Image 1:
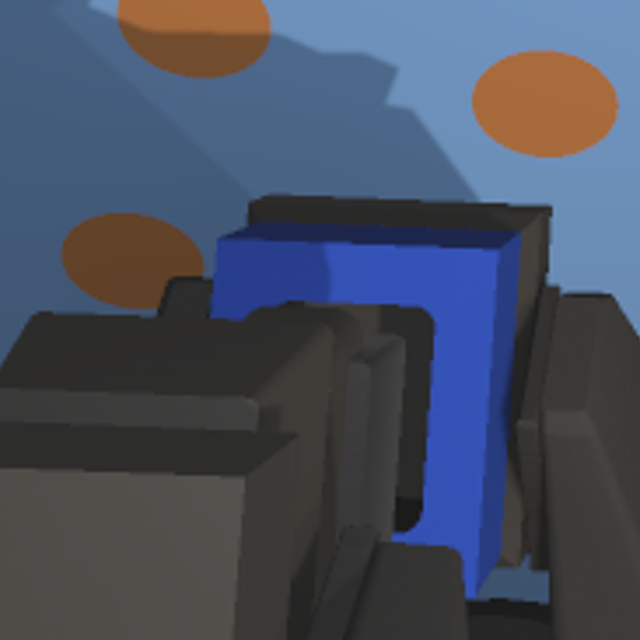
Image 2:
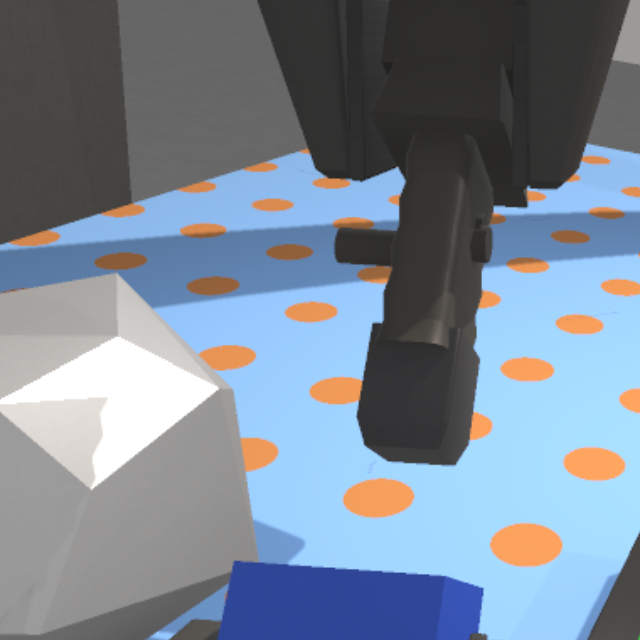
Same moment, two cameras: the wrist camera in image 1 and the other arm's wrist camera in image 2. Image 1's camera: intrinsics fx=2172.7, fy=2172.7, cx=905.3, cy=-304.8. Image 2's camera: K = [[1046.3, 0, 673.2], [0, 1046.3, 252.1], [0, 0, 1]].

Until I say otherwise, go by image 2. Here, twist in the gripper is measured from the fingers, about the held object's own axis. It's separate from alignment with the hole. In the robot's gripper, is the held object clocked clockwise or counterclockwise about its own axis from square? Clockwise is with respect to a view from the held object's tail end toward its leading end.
counterclockwise
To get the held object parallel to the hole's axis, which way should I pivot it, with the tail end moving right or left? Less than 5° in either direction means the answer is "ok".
ok
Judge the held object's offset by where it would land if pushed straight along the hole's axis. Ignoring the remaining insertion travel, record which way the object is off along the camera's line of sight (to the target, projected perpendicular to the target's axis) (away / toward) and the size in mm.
Away, 1.1 mm
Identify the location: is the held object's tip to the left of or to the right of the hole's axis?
right
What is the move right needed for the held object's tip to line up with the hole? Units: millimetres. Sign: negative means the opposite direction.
-2.6
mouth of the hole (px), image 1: (345, 416)
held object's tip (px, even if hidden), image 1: (331, 433)
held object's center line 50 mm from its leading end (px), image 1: (111, 624)
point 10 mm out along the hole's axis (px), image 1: (316, 441)
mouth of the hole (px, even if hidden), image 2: (371, 575)
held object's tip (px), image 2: (411, 456)
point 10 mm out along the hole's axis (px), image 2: (384, 493)
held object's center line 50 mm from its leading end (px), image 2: (463, 114)
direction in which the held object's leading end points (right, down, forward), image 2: [-0.06, 0.93, -0.35]
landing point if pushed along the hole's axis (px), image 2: (392, 578)
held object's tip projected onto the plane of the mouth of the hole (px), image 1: (373, 396)
